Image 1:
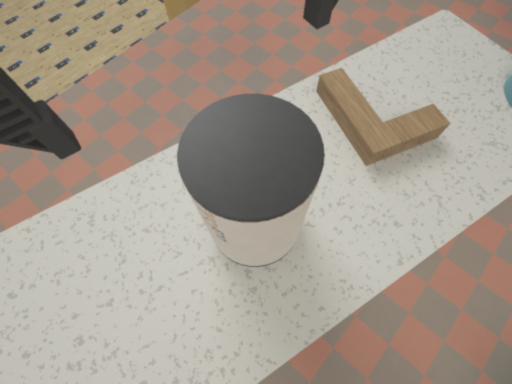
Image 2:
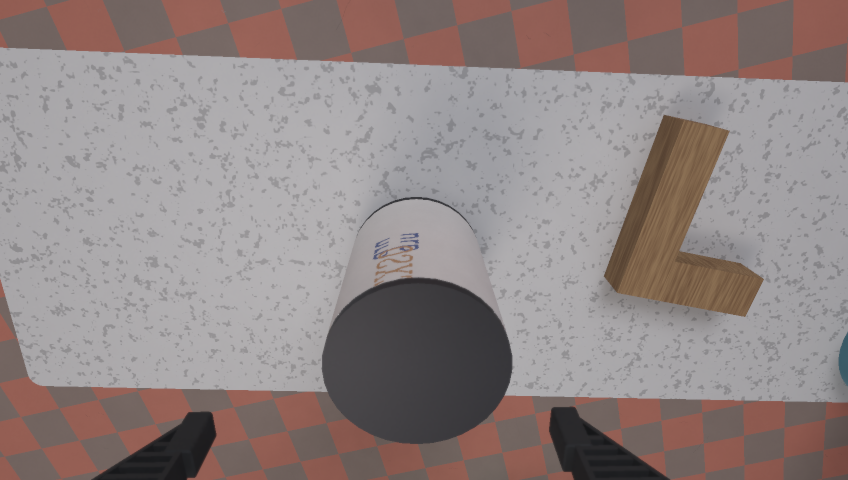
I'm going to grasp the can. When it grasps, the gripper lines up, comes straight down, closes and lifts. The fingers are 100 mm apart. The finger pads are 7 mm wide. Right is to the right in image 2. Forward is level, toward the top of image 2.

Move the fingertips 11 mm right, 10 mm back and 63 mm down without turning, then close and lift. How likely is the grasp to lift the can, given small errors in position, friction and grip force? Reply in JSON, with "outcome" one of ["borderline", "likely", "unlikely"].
{"outcome": "likely"}
